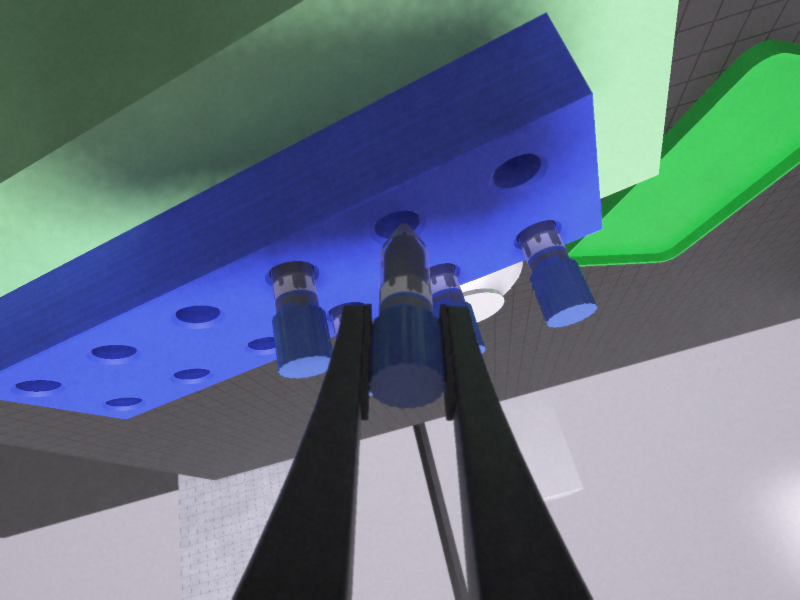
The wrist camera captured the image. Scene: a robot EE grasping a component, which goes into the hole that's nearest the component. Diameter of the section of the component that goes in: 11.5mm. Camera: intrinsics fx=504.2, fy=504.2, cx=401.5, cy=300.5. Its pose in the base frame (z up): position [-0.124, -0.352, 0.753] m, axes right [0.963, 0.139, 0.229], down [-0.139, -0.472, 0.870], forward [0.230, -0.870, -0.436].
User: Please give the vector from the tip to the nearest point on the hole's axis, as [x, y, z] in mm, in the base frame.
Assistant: [-0.5, -3.3, 0.0]
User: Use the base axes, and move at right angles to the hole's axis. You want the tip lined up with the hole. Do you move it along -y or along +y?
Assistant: -y
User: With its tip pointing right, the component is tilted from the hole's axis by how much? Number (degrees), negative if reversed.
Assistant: 8.9
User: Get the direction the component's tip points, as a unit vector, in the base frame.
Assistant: [0.25, -0.29, -0.92]
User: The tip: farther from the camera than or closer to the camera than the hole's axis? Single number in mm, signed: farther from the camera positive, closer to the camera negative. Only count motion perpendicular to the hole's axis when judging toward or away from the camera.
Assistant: -3.0
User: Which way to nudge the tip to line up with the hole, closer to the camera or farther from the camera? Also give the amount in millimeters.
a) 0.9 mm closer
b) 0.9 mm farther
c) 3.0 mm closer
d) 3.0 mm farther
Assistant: d
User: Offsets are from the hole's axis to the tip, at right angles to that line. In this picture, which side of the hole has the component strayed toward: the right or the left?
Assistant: It has strayed toward the right.
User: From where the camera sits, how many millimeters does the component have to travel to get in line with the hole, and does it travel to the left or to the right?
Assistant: 1.4 mm, to the left
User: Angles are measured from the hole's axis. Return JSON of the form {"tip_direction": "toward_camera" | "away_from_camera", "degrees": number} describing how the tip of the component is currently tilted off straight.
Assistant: {"tip_direction": "away_from_camera", "degrees": 20.6}
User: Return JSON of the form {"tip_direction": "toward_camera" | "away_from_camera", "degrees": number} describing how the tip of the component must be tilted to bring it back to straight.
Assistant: {"tip_direction": "toward_camera", "degrees": 20.6}
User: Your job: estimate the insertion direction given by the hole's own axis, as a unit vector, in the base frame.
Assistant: [0.00, 0.00, -1.00]
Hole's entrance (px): [398, 228]
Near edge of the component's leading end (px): [402, 223]
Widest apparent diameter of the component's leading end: 11 px
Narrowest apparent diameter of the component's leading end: 9 px
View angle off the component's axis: 36.6°
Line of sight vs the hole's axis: 56.2°
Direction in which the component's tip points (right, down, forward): [-0.01, -0.70, 0.71]
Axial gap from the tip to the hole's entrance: 2.2 mm
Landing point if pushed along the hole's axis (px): [401, 221]
